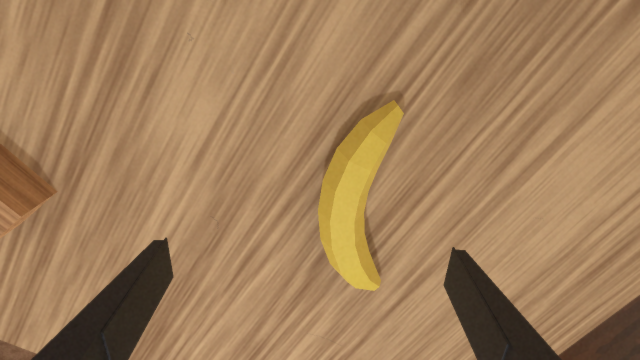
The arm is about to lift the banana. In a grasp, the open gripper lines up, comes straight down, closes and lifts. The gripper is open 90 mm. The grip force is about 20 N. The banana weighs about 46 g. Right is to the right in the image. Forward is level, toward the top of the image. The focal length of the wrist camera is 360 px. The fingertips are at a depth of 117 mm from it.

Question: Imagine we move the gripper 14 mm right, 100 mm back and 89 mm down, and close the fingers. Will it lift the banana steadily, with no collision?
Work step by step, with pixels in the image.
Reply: Open fingertips: (267, 296) and (402, 300)
Their height above the table: 12 mm
Way in: clear.
Between the pads: nothing. They close 1 mm short of it.
Answer: No.

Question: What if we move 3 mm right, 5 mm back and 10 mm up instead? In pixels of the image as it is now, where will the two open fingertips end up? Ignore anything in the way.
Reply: (169, 292) and (464, 301)

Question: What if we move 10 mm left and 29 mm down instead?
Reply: (173, 211) and (399, 219)
